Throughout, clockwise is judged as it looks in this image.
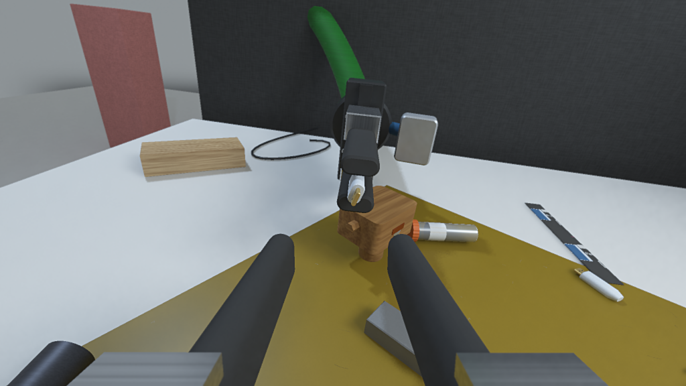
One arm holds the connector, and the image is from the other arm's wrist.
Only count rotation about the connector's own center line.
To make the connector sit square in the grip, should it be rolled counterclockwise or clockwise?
Counterclockwise
